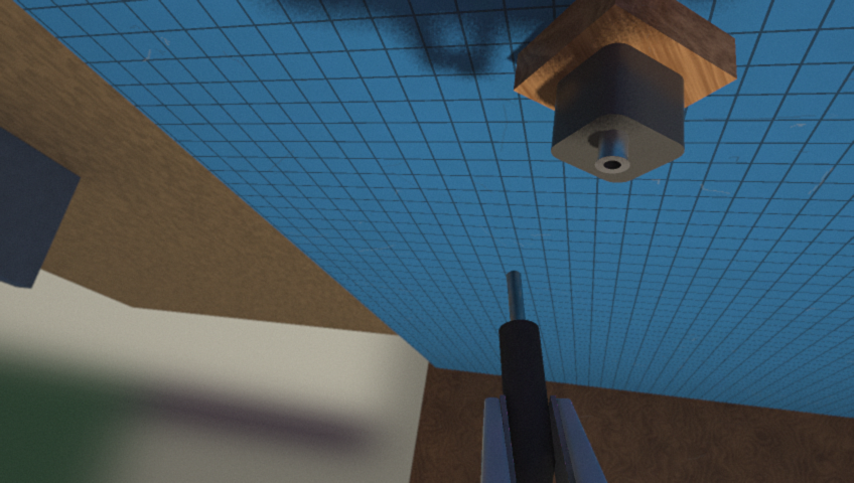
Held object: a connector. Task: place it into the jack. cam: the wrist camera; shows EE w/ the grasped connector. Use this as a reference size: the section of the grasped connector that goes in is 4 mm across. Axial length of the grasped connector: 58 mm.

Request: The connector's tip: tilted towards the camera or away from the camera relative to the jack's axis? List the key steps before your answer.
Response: If it were straight, the connector would be seen about 70° from end-on
It's seen about 54° from end-on
Its back end leans 70 - 54 = 16° towards the camera, so its tip points away from the camera
Answer: away
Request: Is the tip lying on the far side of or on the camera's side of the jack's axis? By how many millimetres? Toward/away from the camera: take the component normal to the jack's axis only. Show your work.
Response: Tip at (513, 273), jack at (612, 164)
Gap along the axis ≈ 31.4 mm
Pushed straight in, it lands at (524, 173)
Its miss has a component of 13.3 px away from the camera
Scale that way ≈ 1.79 px/mm
Offset = 13.3 / 1.79 = 7.4 mm
Answer: 7.4 mm to the far side
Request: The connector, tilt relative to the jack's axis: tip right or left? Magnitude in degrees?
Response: 11° left
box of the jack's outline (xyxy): [603, 160, 621, 169]
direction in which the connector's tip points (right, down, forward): [0.02, -0.77, 0.64]
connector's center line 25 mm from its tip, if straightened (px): (503, 363)
